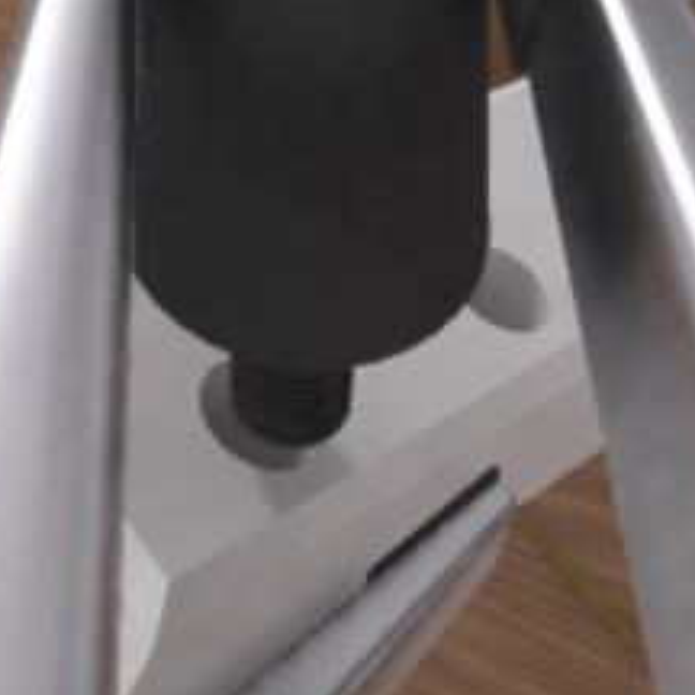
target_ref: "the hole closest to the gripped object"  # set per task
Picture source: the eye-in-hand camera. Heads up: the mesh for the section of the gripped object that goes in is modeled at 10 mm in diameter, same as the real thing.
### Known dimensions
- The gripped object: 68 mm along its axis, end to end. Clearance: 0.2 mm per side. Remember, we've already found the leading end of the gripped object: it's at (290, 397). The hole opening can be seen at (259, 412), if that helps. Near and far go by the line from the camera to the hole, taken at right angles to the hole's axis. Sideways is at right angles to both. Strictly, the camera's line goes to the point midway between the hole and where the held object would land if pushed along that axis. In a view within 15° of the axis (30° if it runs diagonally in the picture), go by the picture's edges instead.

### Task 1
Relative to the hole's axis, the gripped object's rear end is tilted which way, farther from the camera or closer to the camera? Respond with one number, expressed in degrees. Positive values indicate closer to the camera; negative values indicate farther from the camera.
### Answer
12

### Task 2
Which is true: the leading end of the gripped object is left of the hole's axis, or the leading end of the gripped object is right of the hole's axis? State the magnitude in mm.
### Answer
2 mm right

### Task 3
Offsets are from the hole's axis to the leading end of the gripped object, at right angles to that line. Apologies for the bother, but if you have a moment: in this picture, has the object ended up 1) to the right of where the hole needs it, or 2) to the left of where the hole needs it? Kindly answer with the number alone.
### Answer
1

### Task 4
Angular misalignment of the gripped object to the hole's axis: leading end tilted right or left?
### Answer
Right

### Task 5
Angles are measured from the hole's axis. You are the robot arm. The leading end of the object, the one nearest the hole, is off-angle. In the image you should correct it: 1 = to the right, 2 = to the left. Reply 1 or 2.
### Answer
2
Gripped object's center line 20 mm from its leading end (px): (301, 221)
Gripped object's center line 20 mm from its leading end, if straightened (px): (383, 217)
